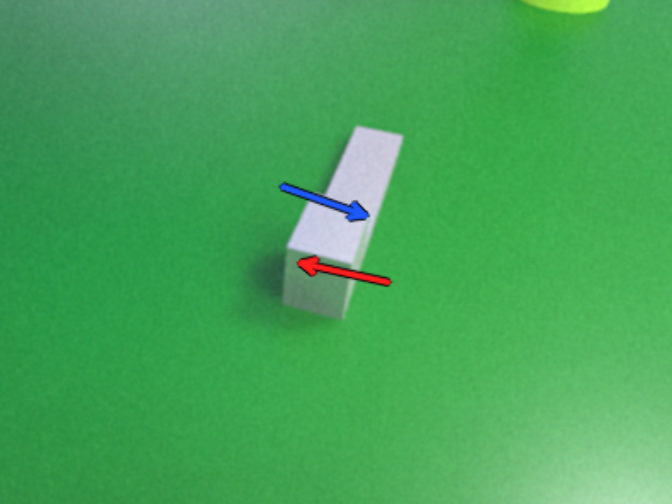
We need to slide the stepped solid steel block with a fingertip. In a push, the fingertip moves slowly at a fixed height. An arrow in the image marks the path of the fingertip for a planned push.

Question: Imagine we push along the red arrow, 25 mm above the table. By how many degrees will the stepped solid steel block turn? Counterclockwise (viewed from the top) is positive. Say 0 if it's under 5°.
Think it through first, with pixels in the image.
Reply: The push goes from [387, 282] to [301, 263].
In the image, it goes mostly left.
The center of mass is at [342, 223]. Projected to the push's height, it's at [344, 205].
The push's line passes below the center of mass.
Pushing left, below the center of mass, turns it clockwise.
Answer: -19
